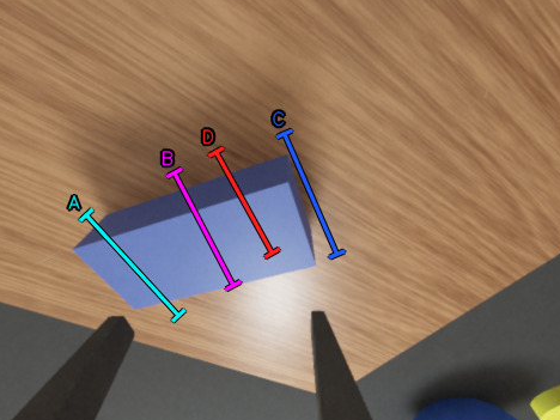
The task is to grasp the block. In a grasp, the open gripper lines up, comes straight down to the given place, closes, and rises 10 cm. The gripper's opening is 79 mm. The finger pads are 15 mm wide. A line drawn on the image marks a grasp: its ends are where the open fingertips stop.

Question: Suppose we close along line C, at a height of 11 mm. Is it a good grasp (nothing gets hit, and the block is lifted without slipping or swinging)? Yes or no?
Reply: No
